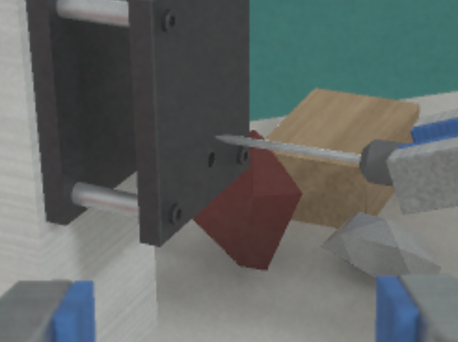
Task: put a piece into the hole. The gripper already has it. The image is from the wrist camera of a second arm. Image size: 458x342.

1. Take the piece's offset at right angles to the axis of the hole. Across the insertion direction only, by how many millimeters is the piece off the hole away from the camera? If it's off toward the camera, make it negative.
-3.0 mm
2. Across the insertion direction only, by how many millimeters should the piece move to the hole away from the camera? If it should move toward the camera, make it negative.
+3.0 mm
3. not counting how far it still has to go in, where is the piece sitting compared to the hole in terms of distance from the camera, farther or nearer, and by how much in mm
nearer, 3.0 mm
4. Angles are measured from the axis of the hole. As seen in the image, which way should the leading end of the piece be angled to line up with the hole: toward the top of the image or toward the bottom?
top
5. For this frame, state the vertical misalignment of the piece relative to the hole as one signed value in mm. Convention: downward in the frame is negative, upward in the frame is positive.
+5.0 mm
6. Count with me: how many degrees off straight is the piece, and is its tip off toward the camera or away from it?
4 degrees, toward the camera.
